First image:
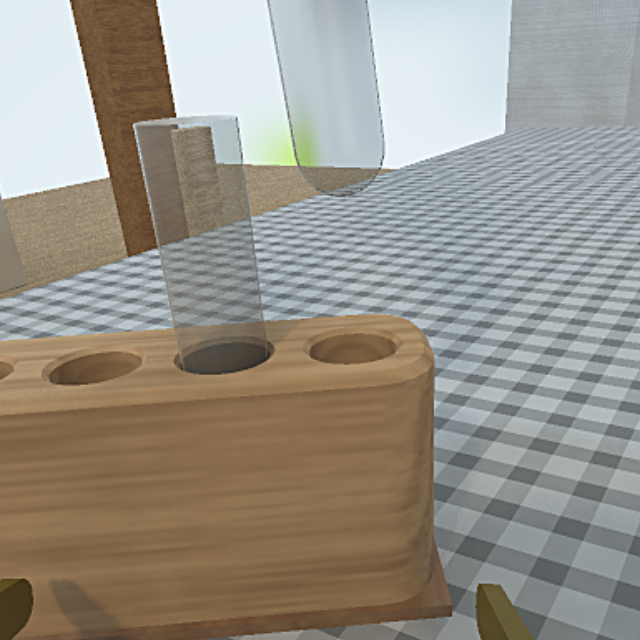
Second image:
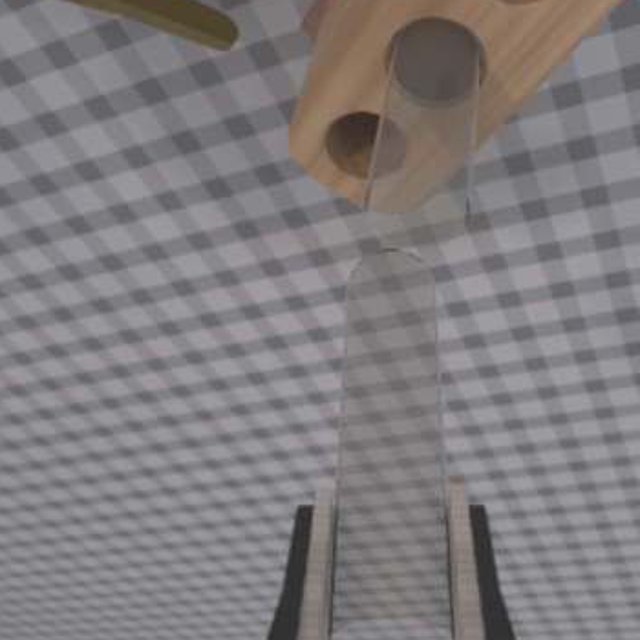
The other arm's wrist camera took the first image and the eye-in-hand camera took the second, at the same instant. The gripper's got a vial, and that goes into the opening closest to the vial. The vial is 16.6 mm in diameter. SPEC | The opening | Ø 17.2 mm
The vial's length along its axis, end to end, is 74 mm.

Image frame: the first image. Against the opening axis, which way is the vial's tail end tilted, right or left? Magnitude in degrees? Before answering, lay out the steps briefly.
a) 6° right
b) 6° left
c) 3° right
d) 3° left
Tip at (346, 195)
30 mm back along its center line: (318, 7)
If it were straight, that would be at (335, 4)
The difference has a component of 17.5 px left
At about 6.02 px/mm, that's 17.5 / 6.02 = 2.9 mm
Its tail end leans asin(2.9 / 30) = 6° that way, so its tip points right
Final answer: b
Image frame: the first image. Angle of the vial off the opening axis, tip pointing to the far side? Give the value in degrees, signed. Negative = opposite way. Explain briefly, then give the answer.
If it were straight, the vial would be seen about 80° from end-on
It's seen about 84° from end-on
Its tail end leans 84 - 80 = 4° to the far side, so its tip points to the near side
Final answer: -4
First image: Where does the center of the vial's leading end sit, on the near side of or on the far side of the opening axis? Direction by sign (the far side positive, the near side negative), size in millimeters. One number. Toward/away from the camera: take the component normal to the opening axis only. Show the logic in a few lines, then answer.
The first image: tip at (346, 195), opening at (352, 344)
The second image: tip at (391, 263), opening at (365, 150)
Let g be the gap along the axis, d the offset away from the first image's camera, and s the offset to the right in the first image
s ≈ 0.6 mm
In the first image it looks 27.7 mm out along the axis: 0.93 g + 0.37 d = 27.7
In the second image it looks 9.1 mm across the axis (right is positive): 0.9 d - 0.43 s = 9.1
Solving: g = 25.6 mm, d = 10.4 mm
Final answer: 10.4
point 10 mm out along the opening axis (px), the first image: (349, 294)
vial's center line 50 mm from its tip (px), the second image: (391, 488)
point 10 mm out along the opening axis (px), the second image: (359, 181)
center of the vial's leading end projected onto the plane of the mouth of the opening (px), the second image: (404, 177)
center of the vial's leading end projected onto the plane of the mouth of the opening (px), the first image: (354, 325)
